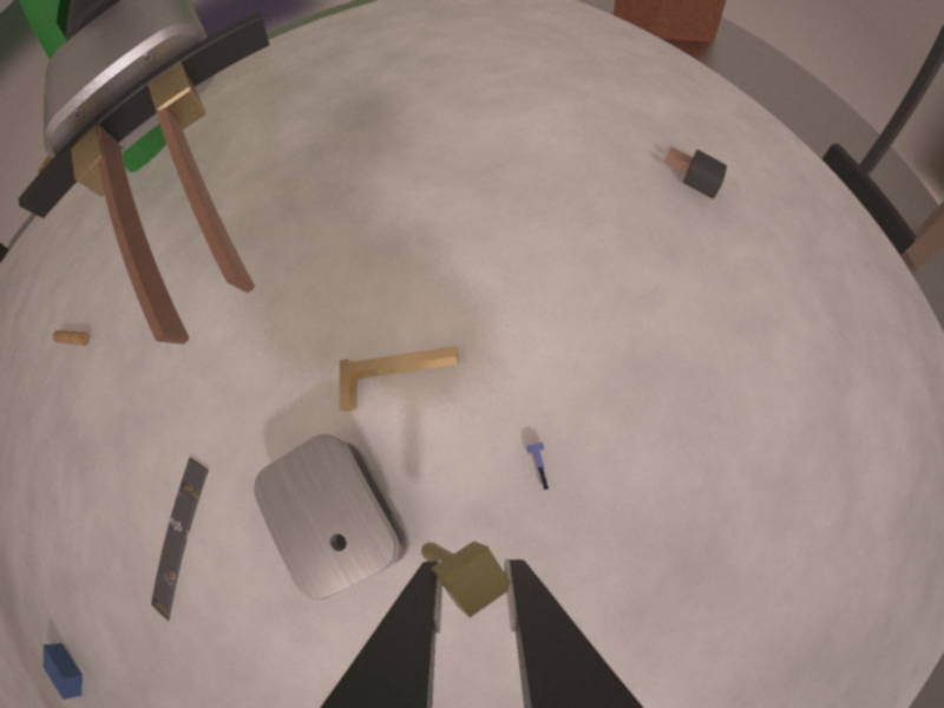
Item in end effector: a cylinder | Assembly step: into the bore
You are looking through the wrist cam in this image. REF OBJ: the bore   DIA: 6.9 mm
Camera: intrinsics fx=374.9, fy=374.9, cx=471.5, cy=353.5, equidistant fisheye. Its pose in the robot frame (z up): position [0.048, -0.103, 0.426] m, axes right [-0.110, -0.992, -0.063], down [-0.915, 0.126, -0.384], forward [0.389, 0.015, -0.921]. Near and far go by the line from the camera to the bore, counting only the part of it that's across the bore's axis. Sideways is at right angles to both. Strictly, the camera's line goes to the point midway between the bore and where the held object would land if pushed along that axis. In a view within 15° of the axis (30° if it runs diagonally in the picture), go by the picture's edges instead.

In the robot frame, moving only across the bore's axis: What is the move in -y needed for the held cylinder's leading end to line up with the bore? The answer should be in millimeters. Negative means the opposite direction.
-34.8
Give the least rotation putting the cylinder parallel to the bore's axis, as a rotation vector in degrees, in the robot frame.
[-24, 6, 0]
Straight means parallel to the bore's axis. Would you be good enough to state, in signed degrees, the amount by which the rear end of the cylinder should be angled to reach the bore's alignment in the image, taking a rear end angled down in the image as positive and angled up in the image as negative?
-12°
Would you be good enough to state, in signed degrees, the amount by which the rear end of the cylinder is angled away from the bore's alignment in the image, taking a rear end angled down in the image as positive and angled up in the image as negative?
+12°
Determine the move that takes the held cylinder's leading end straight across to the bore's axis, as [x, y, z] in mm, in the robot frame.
[3.7, 34.8, 0.0]
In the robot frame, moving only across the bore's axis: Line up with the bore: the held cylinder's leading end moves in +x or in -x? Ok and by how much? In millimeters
+x, 3.7 mm
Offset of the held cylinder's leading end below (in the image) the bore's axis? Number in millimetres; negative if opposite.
14.1
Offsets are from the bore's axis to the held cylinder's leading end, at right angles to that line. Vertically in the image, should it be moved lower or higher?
Higher
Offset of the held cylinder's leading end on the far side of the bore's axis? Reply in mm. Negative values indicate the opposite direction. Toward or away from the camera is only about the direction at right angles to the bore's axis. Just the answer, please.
-32.1
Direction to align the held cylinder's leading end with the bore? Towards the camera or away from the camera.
away
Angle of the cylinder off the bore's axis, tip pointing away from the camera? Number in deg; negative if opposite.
22
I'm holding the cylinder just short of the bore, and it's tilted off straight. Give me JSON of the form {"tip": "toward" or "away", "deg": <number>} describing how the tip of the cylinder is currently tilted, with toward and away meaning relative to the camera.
{"tip": "away", "deg": 22}
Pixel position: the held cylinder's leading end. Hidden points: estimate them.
(430, 551)
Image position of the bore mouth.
(338, 542)
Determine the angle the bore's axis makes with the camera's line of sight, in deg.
24°
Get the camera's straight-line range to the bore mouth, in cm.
14.6 cm
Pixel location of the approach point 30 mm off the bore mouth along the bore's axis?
(298, 549)
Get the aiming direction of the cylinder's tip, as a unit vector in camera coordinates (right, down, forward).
[-0.36, 0.31, 0.88]
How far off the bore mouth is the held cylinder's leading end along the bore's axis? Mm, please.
3.0 mm
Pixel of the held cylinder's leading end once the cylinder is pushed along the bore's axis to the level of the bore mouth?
(432, 550)
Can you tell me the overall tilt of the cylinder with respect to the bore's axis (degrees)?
25°
